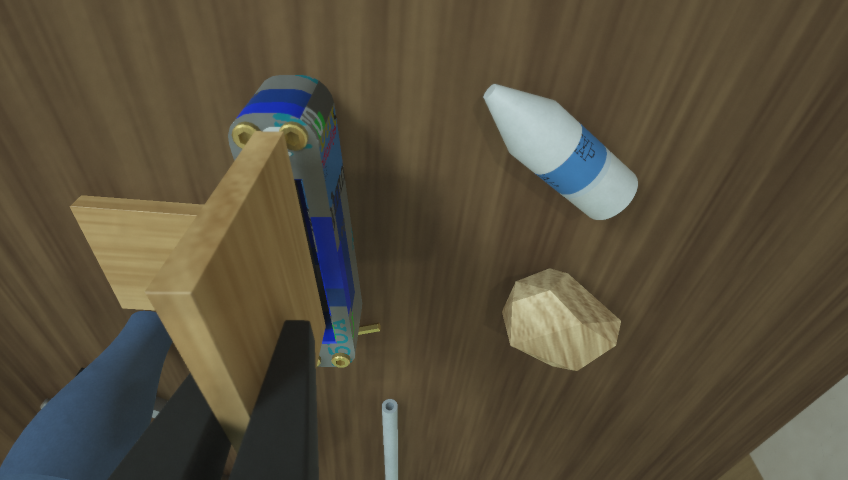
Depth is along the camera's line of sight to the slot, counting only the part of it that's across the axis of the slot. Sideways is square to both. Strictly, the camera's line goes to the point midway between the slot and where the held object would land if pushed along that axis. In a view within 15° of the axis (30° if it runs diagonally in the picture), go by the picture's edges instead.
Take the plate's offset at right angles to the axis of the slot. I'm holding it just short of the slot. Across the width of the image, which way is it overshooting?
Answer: To the left.
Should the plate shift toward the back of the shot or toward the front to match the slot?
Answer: Toward the back
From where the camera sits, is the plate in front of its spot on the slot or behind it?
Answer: in front
